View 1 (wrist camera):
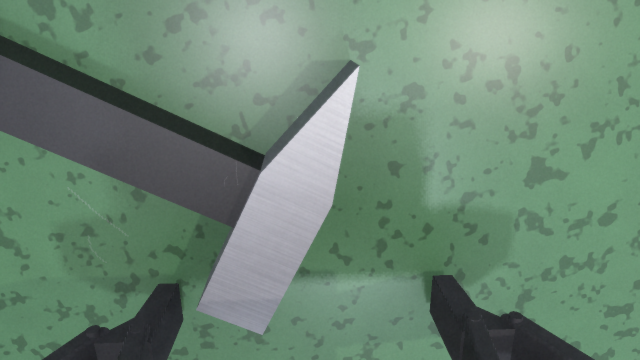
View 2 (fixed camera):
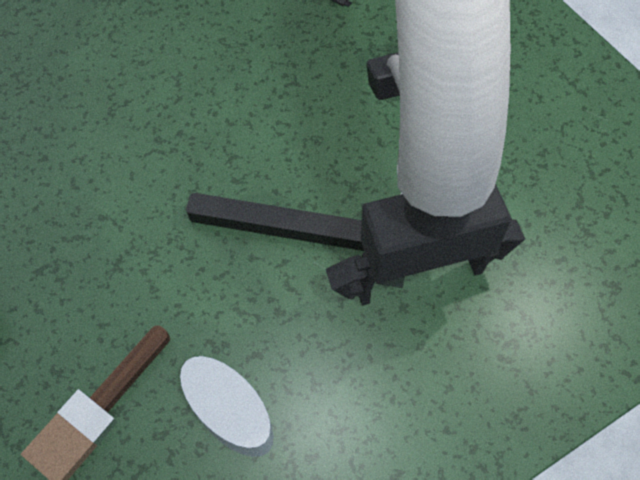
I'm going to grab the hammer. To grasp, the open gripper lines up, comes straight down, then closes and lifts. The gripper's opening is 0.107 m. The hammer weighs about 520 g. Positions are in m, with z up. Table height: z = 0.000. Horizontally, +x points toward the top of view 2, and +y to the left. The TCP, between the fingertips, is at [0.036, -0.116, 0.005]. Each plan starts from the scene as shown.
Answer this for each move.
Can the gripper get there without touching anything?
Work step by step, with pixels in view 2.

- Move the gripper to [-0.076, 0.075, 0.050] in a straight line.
Path of the gripper's tip: [419, 281] to [210, 380]
Height above the table: 0.005 m to 0.050 m
After 0.142 m, a finger hits the oval plastic block at [227, 366].
Answer: No.

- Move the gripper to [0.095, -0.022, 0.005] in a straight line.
Path of the gripper's tip: [419, 281] to [324, 229]
Height above the table: 0.005 m to 0.005 m
After 0.065 m, a finger hits the hammer at [412, 219].
Answer: No.

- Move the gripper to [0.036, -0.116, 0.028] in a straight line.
Path of the gripper's tip: [419, 281] to [422, 270]
Height above the table: 0.005 m to 0.028 m
Nothing is in the way.
Answer: Yes.

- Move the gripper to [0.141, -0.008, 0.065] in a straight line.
Path of the gripper's tip: [419, 281] to [308, 159]
Height above the table: 0.005 m to 0.065 m
Nothing is in the way.
Answer: Yes.

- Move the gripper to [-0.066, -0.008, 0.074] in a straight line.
Path of the gripper's tip: [419, 281] to [306, 360]
Height above the table: 0.005 m to 0.074 m
Nothing is in the way.
Answer: Yes.
